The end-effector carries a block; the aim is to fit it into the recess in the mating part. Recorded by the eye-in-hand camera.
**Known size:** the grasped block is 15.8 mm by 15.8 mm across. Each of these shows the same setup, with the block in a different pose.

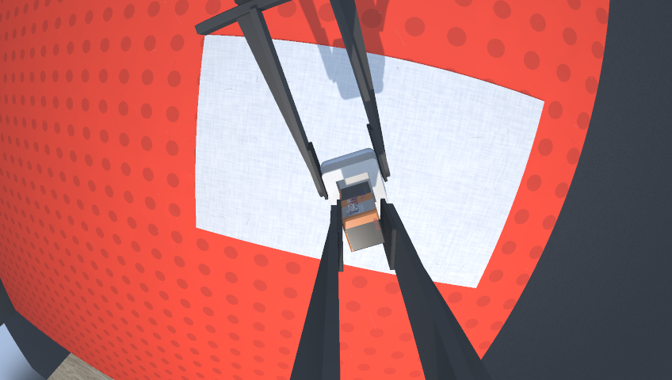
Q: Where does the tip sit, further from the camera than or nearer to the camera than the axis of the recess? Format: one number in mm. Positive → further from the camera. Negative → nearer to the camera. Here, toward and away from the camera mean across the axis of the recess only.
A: -0.2
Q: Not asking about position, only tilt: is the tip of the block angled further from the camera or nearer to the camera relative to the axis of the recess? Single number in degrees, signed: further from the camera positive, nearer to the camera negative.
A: 0
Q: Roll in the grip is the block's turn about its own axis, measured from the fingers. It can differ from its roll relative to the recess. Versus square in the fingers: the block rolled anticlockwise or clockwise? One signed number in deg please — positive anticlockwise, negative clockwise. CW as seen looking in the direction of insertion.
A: 16
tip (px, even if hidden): (357, 198)
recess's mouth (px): (356, 191)

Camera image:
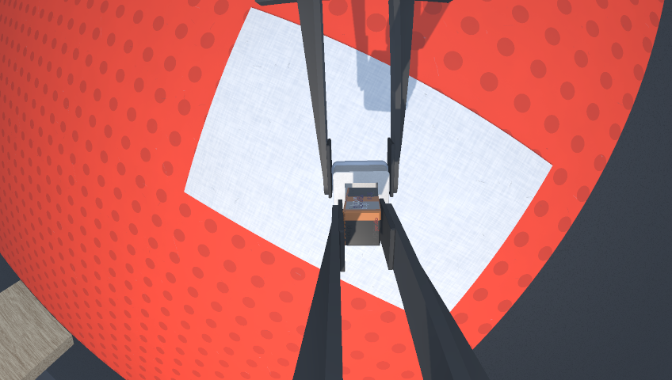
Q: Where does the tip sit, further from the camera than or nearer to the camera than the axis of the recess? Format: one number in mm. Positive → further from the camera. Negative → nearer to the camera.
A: -2.0
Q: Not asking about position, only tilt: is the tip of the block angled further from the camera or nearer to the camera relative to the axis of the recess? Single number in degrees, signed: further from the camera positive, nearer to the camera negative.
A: 3
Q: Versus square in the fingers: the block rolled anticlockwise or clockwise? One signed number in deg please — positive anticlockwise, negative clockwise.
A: 0
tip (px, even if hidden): (362, 201)
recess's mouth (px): (361, 198)
